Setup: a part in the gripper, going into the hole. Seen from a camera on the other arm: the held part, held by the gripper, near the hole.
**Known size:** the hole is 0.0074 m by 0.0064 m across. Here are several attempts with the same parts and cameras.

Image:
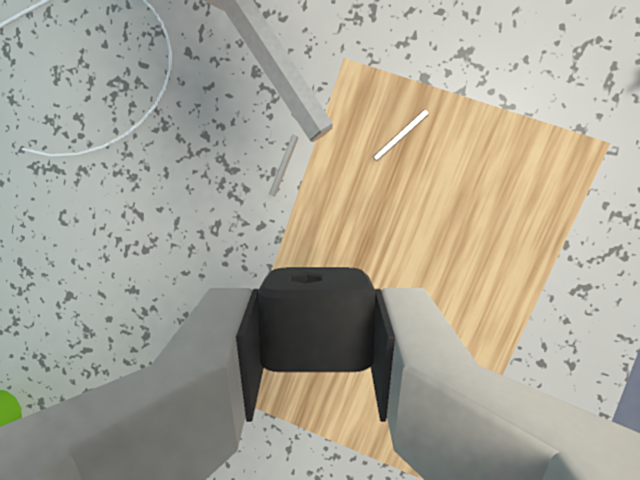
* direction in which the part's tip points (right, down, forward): [0.56, 0.83, 0.09]

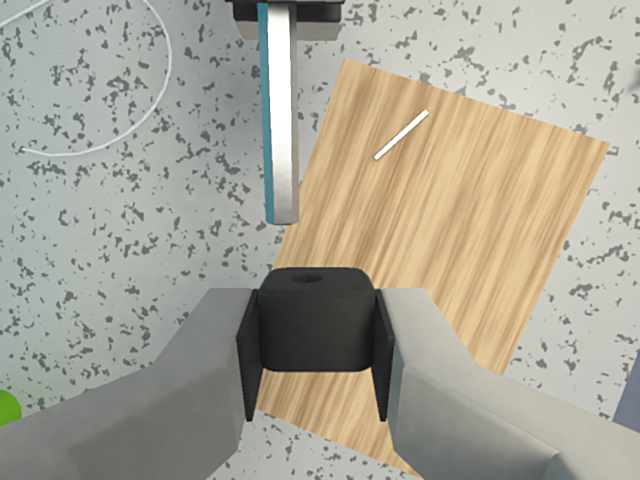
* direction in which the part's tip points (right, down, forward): [0.00, 0.98, 0.21]

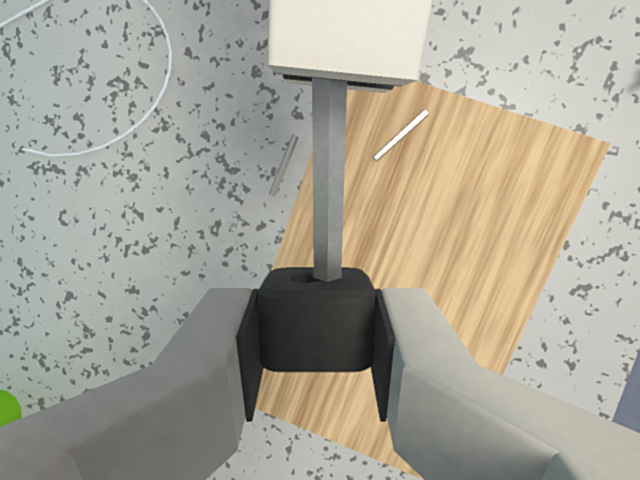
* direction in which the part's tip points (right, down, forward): [0.00, 0.92, 0.40]

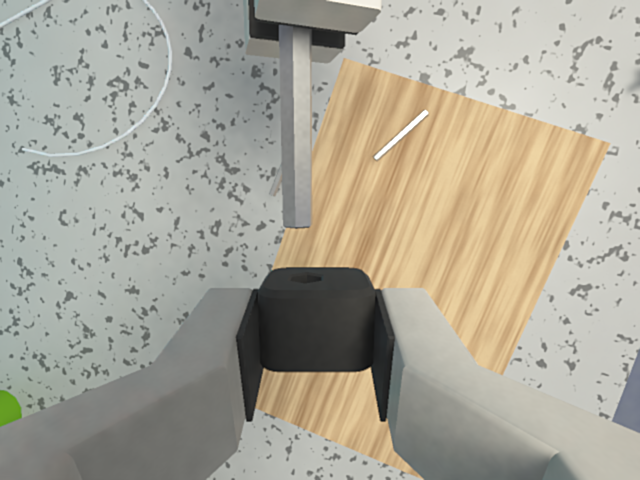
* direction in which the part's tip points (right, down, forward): [0.00, 0.99, 0.17]

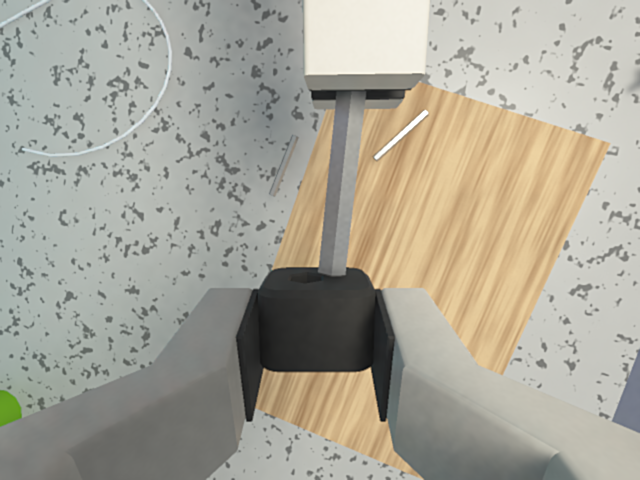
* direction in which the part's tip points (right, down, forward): [-0.10, 0.99, 0.14]

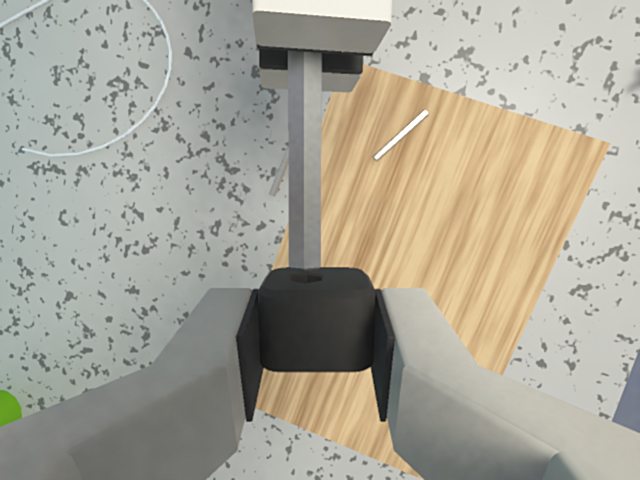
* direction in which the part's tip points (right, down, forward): [0.00, 1.00, 0.06]

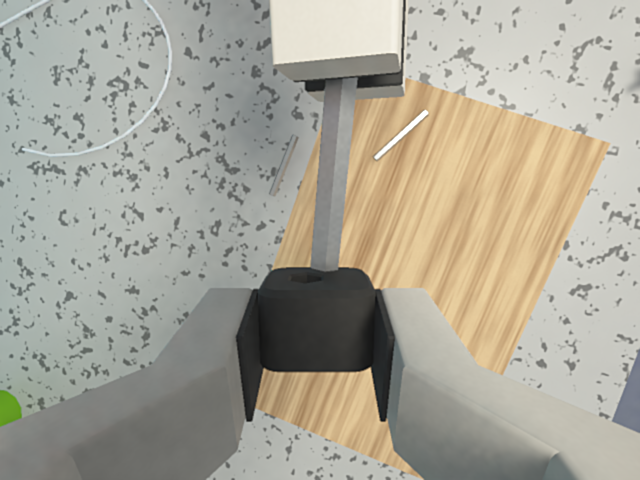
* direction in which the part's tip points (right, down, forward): [-0.09, 0.97, 0.22]

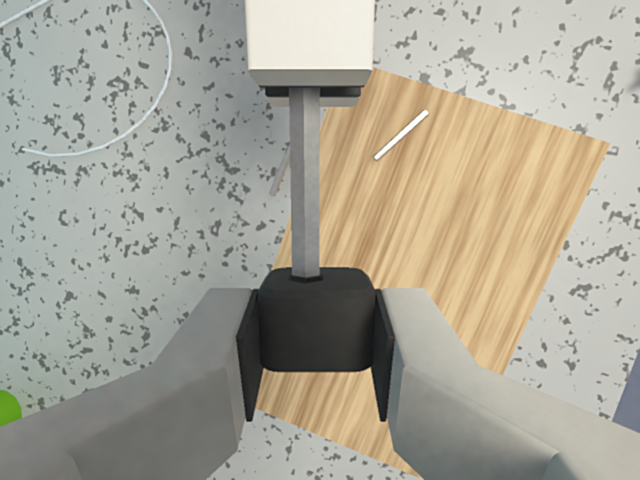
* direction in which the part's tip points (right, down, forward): [0.00, 0.99, 0.17]
